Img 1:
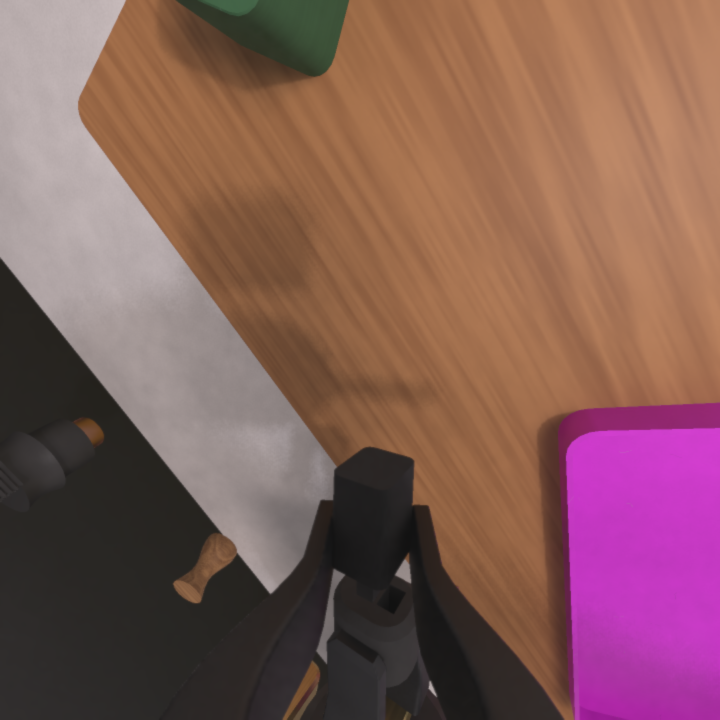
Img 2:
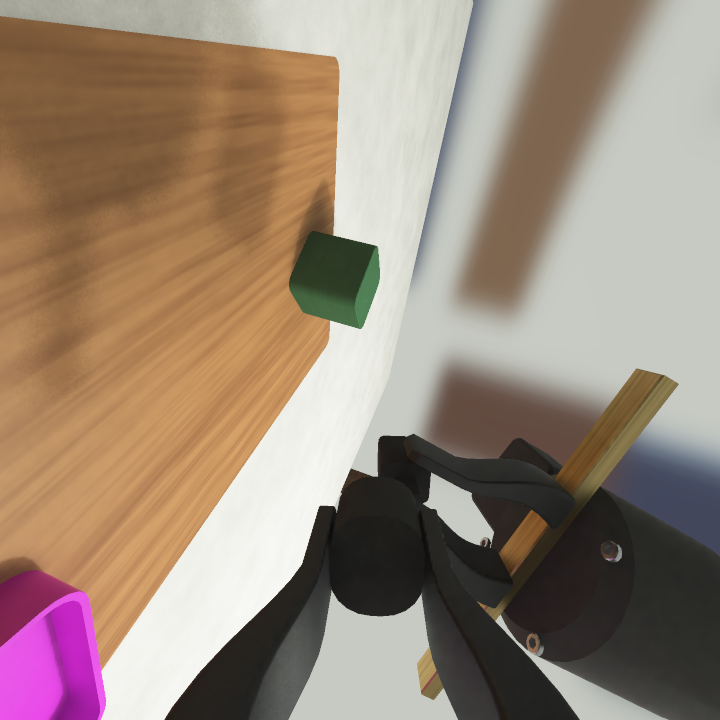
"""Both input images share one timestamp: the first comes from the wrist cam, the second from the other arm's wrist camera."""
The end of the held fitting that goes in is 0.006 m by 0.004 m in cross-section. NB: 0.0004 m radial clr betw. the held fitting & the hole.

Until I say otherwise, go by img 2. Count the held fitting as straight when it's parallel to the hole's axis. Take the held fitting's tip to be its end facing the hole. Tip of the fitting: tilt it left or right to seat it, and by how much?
Left by 3°
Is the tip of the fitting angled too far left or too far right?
Too far right
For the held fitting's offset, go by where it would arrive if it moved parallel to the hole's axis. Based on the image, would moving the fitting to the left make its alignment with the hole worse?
No
